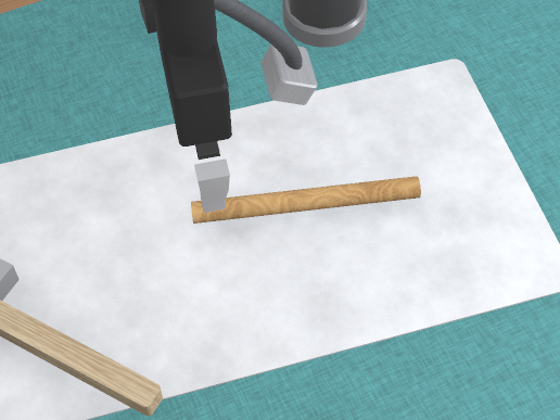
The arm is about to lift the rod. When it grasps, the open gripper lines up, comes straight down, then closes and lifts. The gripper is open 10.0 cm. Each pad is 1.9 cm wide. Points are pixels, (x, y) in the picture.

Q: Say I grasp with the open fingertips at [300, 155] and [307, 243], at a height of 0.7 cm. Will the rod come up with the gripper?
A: Yes.
